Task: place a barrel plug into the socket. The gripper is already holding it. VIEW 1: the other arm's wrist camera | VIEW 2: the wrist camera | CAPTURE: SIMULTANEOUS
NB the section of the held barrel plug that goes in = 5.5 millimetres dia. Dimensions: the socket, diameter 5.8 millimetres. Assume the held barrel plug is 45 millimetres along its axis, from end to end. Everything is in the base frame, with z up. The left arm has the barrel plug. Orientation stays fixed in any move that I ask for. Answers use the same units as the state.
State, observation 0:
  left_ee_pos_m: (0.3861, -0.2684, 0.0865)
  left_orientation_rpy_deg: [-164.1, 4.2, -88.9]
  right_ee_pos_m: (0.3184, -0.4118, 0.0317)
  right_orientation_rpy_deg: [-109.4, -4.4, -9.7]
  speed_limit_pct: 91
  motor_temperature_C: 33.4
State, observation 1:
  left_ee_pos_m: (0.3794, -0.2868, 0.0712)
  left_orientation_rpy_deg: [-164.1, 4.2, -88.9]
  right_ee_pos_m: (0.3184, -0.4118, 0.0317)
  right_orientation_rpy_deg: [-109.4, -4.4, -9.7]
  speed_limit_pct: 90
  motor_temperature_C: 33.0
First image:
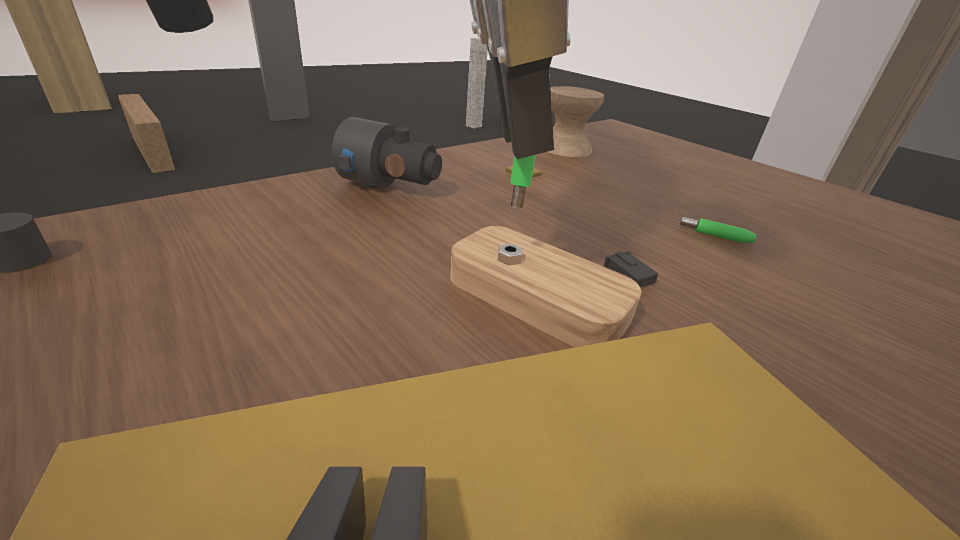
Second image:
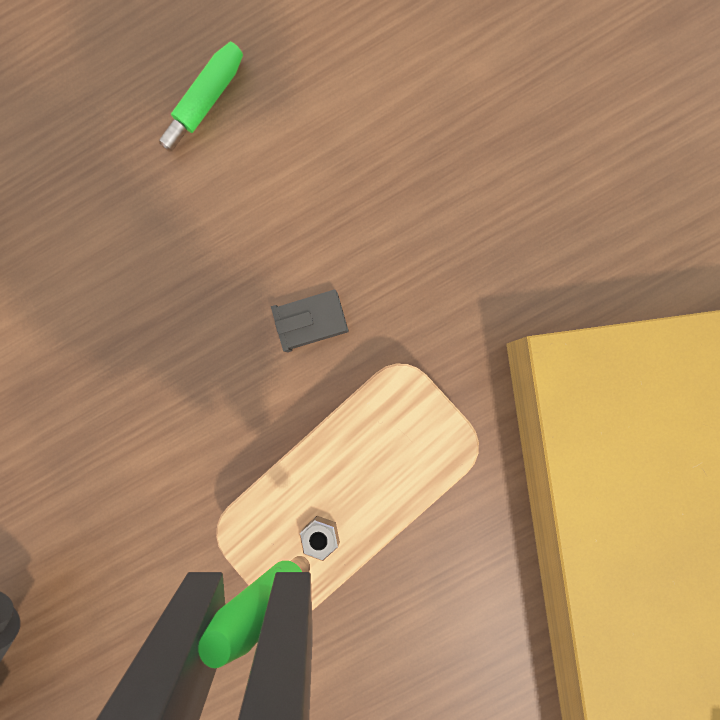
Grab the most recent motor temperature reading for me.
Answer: 33.0 C
